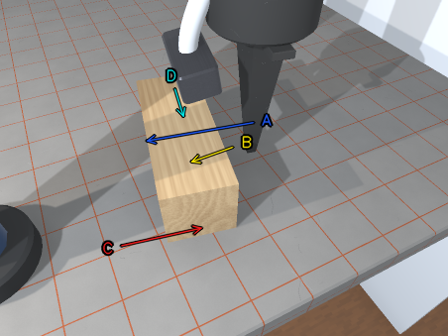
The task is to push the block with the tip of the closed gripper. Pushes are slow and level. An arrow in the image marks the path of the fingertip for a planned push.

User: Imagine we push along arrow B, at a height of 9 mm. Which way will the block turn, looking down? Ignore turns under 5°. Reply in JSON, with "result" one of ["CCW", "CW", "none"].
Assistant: {"result": "none"}
